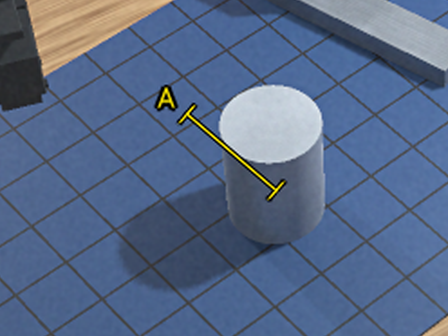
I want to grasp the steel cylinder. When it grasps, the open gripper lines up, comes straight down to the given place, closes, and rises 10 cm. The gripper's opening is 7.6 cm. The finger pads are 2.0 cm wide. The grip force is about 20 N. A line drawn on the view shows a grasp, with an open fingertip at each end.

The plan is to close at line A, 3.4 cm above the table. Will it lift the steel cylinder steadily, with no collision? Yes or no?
No
